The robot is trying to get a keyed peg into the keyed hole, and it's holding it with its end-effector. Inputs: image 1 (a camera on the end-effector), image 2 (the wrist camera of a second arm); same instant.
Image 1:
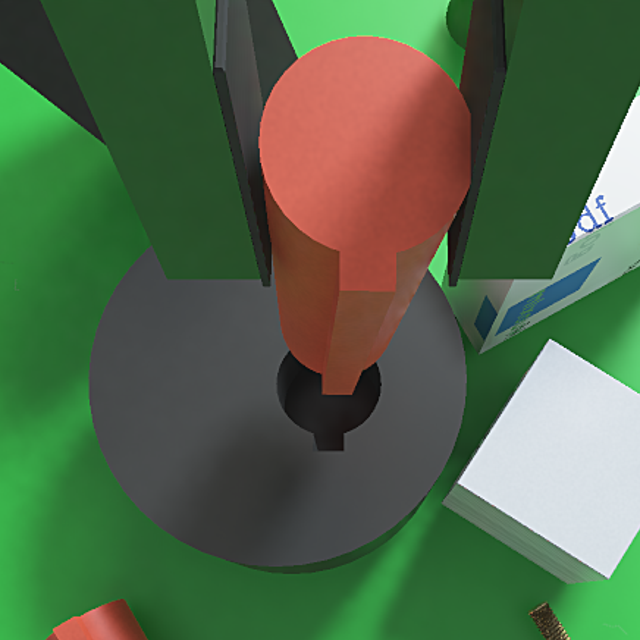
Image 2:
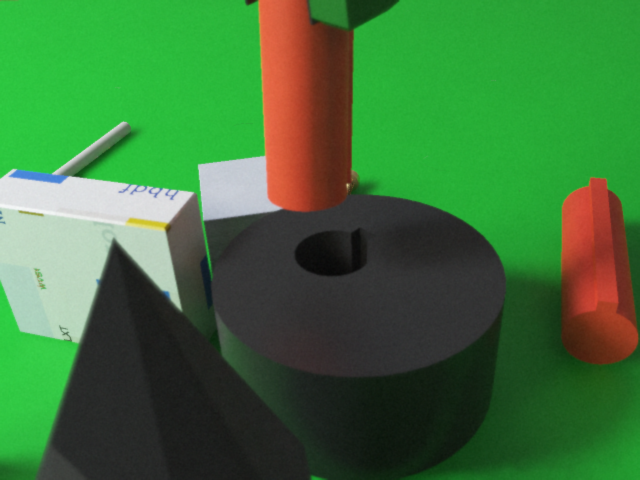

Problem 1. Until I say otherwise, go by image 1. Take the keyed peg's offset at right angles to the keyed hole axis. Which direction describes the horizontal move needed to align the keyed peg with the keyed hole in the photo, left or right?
Left
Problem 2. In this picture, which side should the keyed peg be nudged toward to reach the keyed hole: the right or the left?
It should be nudged toward the left.
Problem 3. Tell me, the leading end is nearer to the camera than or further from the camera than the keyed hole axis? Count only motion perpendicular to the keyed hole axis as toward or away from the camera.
Further
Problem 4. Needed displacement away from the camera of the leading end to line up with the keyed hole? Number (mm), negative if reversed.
-6
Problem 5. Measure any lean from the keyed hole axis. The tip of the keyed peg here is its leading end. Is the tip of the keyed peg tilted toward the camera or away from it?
away
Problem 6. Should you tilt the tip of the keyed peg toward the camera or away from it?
toward
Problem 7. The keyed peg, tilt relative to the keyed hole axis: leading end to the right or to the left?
Left
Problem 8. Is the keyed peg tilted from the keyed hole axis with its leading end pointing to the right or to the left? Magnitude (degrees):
Left, 3°
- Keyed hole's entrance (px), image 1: (328, 383)
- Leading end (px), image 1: (337, 319)
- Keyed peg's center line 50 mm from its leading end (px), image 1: (354, 224)
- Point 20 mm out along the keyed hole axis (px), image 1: (324, 354)
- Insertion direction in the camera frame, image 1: [0.00, 0.10, 1.00]
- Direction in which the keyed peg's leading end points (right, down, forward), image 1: [-0.07, -0.02, 1.00]
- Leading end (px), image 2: (307, 194)
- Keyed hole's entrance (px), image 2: (333, 252)
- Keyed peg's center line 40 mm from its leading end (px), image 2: (304, 43)
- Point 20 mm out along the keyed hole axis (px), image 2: (330, 193)
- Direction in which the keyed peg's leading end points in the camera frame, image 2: [0.01, 0.89, 0.46]
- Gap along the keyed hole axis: 22 mm
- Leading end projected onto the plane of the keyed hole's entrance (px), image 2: (311, 258)
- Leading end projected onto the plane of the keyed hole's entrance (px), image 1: (340, 354)
